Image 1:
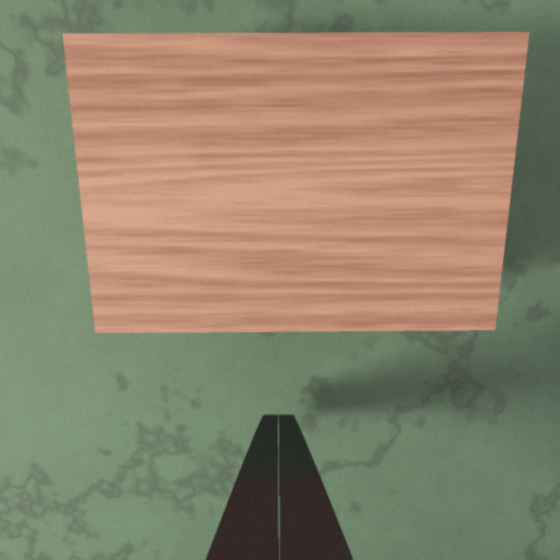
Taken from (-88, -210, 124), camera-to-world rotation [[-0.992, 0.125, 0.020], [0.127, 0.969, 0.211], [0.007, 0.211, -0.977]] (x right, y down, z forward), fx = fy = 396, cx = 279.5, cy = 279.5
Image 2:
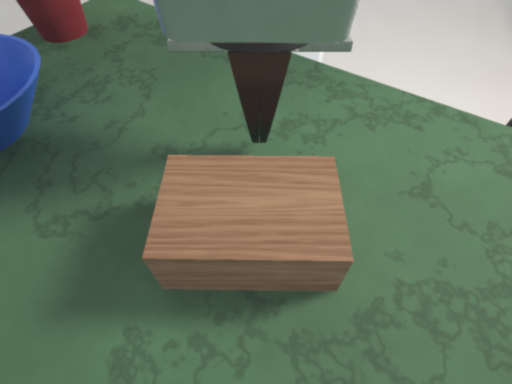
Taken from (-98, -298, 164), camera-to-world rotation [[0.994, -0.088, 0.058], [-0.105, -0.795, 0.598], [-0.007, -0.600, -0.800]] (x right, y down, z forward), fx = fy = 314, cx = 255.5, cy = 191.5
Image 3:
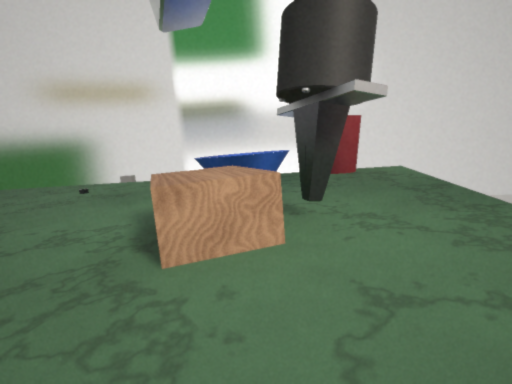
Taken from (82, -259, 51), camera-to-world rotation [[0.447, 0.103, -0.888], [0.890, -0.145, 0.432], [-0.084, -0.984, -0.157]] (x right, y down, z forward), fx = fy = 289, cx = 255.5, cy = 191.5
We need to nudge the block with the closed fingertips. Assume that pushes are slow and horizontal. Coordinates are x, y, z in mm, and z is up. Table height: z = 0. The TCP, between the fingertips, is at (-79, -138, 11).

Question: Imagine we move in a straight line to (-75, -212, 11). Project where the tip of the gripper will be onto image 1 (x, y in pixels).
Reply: (228, 191)

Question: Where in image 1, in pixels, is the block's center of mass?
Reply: (292, 193)

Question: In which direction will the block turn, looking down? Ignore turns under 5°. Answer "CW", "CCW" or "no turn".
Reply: CW

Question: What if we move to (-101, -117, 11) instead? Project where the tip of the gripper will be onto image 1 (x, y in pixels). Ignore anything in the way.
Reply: (350, 474)

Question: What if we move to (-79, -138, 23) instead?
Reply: (278, 451)
